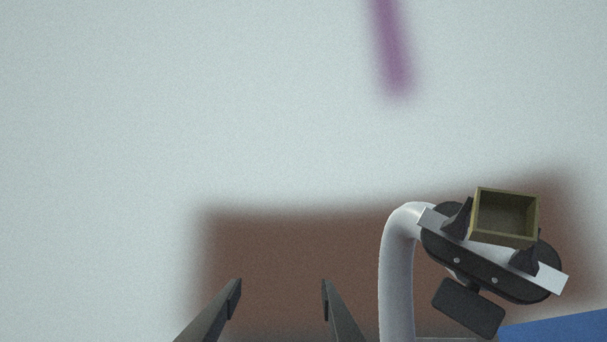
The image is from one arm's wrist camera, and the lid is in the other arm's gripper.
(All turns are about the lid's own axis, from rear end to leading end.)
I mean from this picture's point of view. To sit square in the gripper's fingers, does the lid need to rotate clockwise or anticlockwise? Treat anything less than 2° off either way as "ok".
clockwise
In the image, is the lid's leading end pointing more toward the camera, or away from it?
toward
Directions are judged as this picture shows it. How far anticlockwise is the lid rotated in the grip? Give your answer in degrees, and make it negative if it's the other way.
+19
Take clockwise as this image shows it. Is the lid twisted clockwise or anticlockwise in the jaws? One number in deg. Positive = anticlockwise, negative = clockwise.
+19
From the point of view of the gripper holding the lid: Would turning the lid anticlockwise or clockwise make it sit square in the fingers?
anticlockwise
